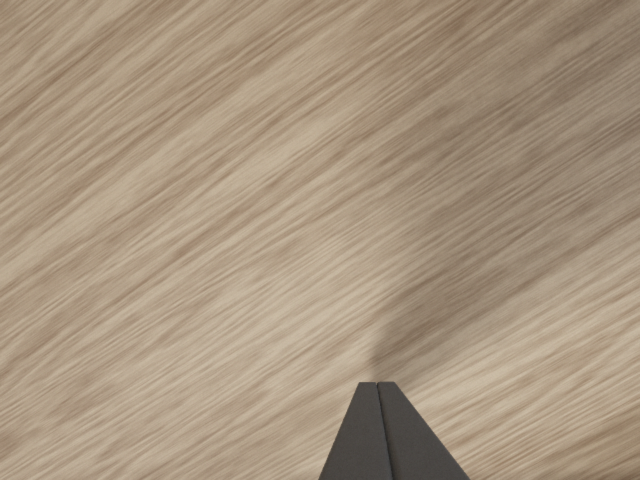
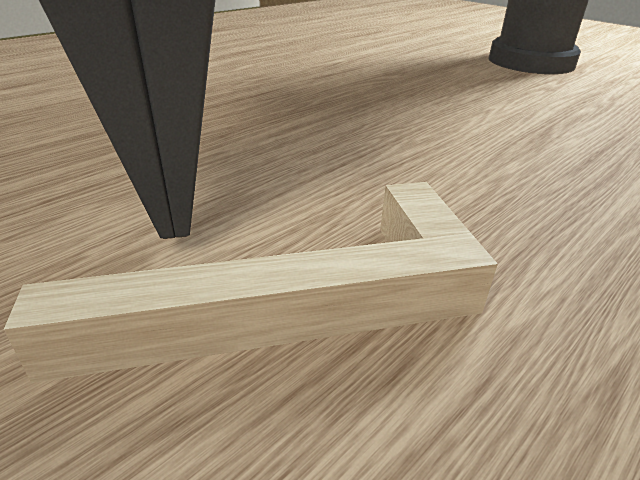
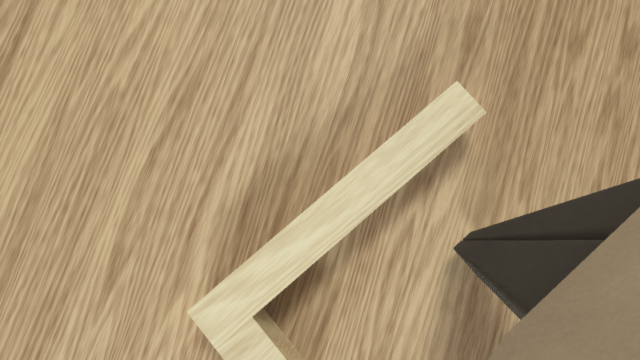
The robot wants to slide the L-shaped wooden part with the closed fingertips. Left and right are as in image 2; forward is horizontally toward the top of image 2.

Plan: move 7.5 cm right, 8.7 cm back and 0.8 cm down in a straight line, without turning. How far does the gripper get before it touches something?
About 4.5 cm
